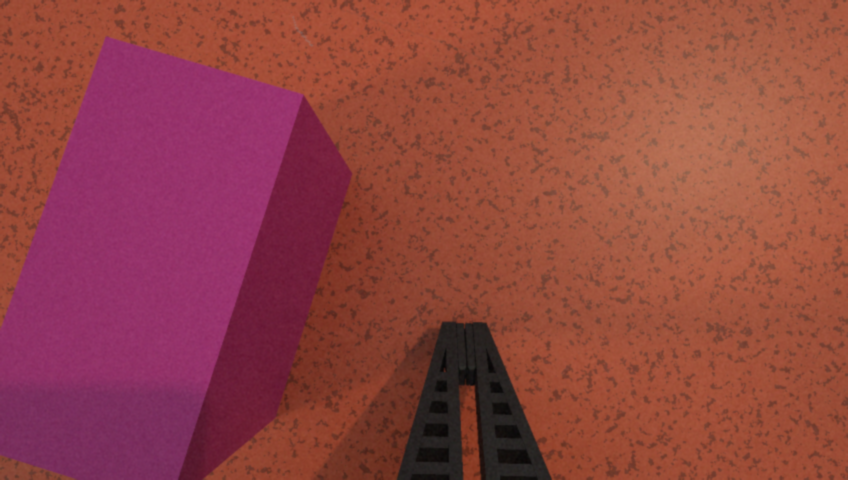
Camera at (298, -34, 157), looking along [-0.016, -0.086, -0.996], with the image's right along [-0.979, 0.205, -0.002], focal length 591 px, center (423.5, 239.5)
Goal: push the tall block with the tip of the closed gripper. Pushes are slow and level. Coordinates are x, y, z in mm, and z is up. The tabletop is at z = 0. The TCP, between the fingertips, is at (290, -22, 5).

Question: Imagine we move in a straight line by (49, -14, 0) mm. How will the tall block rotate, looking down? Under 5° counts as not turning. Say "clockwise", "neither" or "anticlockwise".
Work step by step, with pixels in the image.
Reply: The push goes from (463, 331) to (264, 317).
In the image, it goes mostly left.
The center of mass is at (210, 271). Projected to the push's height, it's at (248, 274).
The push's line passes below the center of mass.
Pushing left, below the center of mass, turns it clockwise.
Answer: clockwise

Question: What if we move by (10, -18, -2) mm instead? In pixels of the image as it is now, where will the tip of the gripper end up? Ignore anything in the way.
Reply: (410, 269)

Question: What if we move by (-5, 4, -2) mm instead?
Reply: (483, 342)
